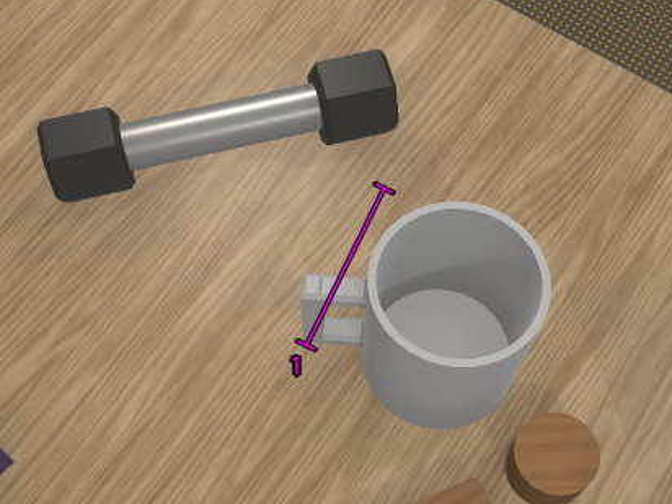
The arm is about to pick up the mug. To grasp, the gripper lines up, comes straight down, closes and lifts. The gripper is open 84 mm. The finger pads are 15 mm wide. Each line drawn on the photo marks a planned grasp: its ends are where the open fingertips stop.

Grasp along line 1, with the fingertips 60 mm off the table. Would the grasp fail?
No.
